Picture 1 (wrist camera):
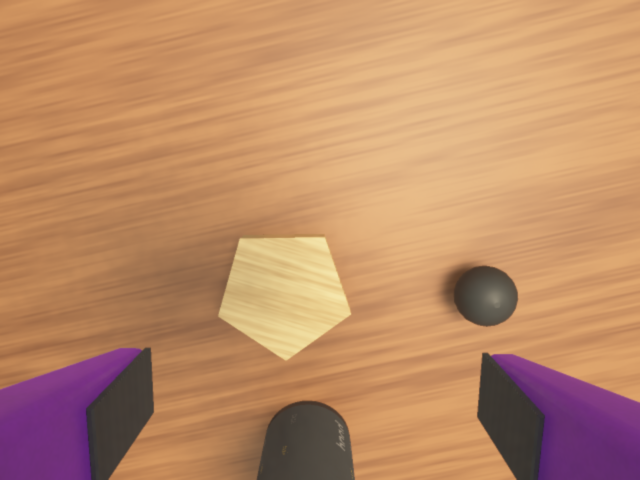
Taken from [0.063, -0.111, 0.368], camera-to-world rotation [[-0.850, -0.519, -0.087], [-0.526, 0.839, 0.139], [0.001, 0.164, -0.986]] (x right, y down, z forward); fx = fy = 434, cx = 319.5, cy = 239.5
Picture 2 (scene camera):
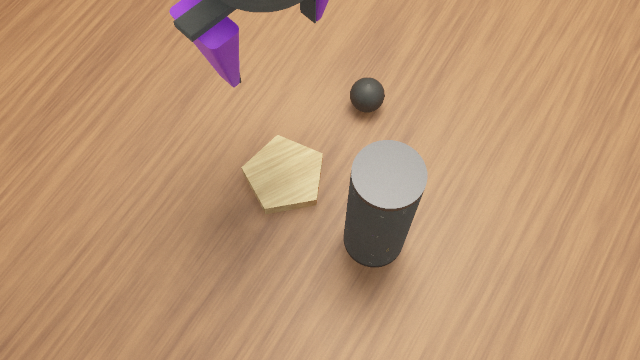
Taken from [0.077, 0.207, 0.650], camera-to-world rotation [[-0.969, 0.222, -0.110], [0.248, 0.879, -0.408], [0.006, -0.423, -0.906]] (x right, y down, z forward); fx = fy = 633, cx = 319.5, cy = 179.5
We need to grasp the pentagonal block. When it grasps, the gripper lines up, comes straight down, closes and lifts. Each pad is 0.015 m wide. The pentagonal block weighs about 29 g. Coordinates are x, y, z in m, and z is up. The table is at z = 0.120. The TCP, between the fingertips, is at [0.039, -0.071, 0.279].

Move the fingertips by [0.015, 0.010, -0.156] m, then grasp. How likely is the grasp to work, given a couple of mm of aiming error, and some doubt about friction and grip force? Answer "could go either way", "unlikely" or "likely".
likely

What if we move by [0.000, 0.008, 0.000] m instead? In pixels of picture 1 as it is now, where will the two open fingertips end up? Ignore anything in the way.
[137, 406] and [459, 411]

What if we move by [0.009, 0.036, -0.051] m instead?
[137, 377] and [345, 381]

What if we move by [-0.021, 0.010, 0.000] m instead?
[213, 459] and [528, 464]

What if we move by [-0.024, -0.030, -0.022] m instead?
[315, 295] and [585, 299]

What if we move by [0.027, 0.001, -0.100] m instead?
[183, 243] and [346, 246]

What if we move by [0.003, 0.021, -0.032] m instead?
[153, 379] and [393, 383]

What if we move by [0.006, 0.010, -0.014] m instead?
[136, 374] and [418, 378]

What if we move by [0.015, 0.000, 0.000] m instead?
[90, 345] and [421, 350]
